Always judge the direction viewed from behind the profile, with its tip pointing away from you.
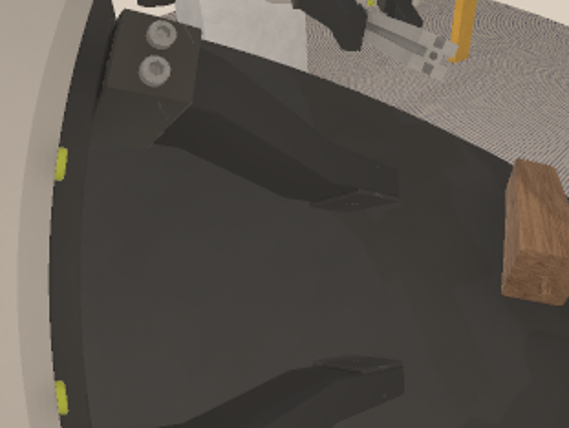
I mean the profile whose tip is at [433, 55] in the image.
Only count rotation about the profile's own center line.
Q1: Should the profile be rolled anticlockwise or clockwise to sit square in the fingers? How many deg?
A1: 17° clockwise
